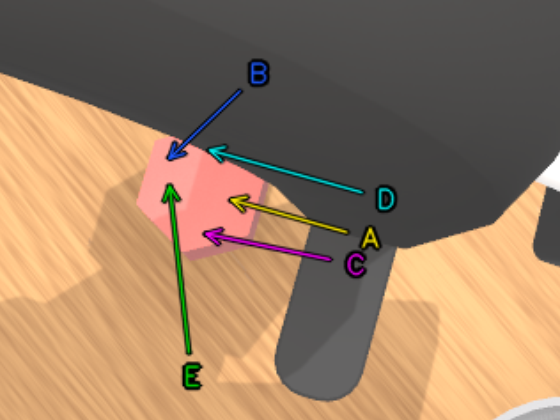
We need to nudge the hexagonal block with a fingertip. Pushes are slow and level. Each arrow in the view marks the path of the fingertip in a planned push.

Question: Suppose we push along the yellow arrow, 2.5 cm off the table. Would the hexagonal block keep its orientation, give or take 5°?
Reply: Yes

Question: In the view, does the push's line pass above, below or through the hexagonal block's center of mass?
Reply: Through it

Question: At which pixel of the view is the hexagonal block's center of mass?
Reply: (204, 194)

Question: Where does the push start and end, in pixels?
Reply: From (346, 232) to (231, 200)
